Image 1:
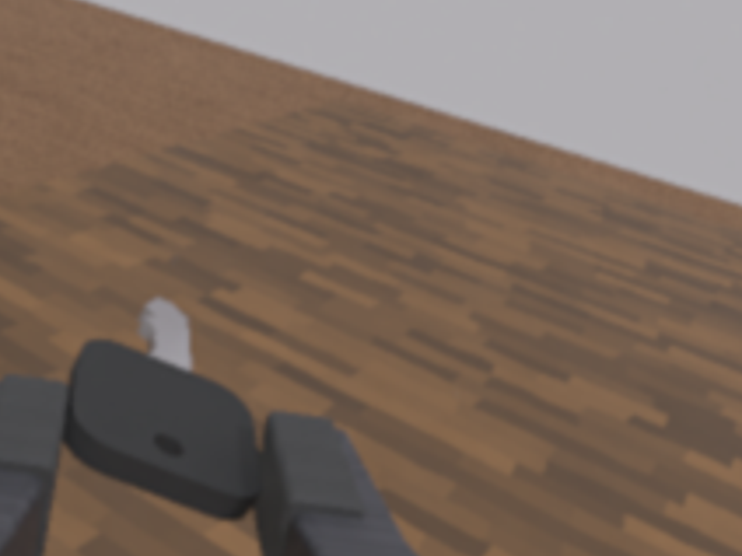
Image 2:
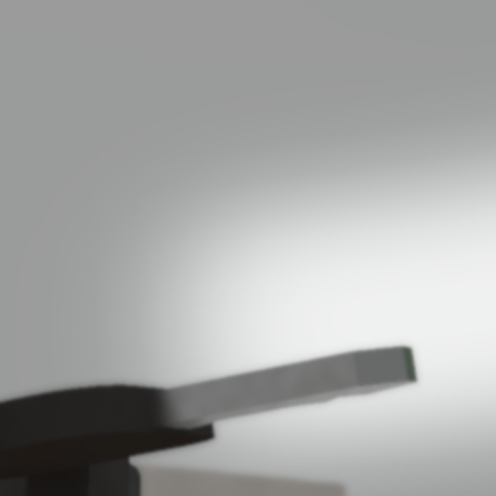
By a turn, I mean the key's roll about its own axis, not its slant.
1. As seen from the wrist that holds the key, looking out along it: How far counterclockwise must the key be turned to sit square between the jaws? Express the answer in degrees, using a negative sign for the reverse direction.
15.8
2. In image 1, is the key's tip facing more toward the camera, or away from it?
Away
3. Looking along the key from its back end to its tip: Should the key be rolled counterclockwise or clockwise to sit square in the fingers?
Counterclockwise
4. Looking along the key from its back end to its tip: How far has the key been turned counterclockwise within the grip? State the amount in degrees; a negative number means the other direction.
-15.8
